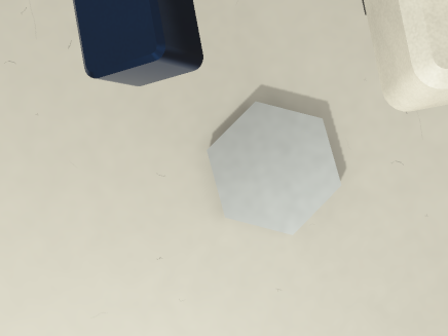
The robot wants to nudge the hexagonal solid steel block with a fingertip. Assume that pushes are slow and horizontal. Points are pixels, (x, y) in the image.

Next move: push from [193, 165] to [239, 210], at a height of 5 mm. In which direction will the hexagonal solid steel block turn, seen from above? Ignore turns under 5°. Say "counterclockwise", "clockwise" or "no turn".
counterclockwise
